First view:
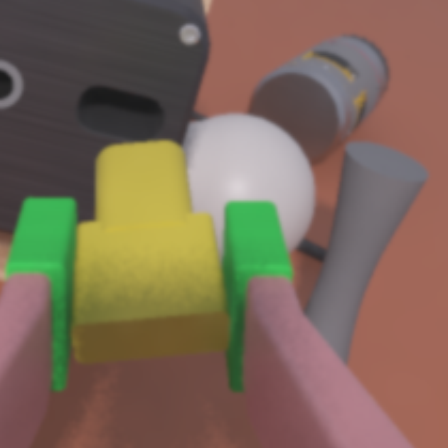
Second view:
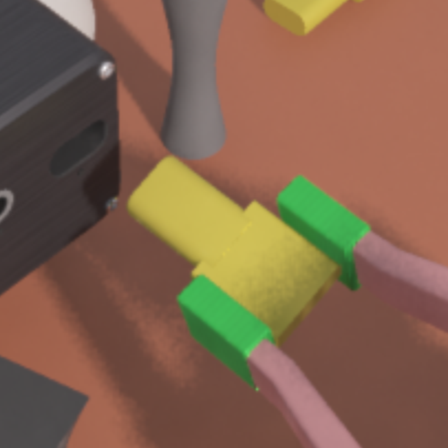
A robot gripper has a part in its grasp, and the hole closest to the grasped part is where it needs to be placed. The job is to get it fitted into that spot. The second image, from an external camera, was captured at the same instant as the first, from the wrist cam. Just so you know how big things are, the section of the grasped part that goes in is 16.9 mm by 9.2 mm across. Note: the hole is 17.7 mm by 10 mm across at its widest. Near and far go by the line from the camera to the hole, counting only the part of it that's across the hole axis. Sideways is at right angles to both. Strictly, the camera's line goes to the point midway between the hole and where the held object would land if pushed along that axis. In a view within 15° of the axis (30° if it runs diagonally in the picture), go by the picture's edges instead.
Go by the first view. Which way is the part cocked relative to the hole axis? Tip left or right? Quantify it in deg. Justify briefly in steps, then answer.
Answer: Tip at (141, 162)
30 mm back along its center line: (147, 262)
If it were straight, that would be at (138, 239)
The difference has a component of 10.7 px right
At about 6.22 px/mm, that's 10.7 / 6.22 = 1.7 mm
Its back end leans asin(1.7 / 30) = 3° that way, so its tip points left
=> Left, 3°
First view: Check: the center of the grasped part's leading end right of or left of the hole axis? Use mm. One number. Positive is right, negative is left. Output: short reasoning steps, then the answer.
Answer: Tip at (141, 162), hole at (120, 115)
Gap along the axis ≈ 18.7 mm
Pushed straight in, it lands at (142, 125)
Its miss has a component of 22.9 px right
Scale that way ≈ 4.85 px/mm
Offset = 22.9 / 4.85 = 4.7 mm
=> 4.7
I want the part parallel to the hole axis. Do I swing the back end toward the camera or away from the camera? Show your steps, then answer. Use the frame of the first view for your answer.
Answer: If it were straight, the part would be seen about 24° from end-on
It's seen about 32° from end-on
Its back end leans 32 - 24 = 8° away from the camera, so its tip points toward the camera
=> Toward
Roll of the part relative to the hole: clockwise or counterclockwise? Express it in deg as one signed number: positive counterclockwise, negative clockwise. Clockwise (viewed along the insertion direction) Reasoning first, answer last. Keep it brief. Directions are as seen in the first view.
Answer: Across its tip, its midline runs from (98, 166) to (183, 159)
Matched to the hole, that would run from (99, 154) to (182, 171)
So it's rolled about 19° counterclockwise
=> 19
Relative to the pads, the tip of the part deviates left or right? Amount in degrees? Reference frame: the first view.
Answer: Left, 3°
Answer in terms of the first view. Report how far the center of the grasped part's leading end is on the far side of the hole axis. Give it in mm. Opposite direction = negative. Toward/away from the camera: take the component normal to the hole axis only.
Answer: 2.1
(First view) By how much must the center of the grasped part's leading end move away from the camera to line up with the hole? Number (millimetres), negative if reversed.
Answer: -2.1
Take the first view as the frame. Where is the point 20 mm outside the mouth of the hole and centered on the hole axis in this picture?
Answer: (116, 153)
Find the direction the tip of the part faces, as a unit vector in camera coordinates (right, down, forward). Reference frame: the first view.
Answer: [-0.06, -0.43, 0.90]
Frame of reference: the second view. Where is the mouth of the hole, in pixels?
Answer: (79, 149)
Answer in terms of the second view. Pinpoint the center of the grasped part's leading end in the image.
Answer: (149, 184)
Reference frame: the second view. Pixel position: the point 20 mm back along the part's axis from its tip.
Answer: (215, 234)
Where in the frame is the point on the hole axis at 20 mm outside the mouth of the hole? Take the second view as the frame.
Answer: (137, 195)
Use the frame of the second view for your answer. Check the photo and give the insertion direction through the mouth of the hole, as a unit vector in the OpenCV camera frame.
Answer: [-0.68, -0.54, 0.50]
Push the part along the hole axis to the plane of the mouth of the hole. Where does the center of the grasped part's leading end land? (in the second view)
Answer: (94, 141)
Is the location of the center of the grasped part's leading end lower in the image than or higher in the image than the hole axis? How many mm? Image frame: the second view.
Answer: Higher, 3.8 mm
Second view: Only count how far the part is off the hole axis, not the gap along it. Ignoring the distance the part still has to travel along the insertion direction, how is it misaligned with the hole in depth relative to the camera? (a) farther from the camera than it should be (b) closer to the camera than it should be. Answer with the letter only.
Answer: a
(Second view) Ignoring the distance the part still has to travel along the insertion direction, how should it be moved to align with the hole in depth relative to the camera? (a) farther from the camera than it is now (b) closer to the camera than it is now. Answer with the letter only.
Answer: b
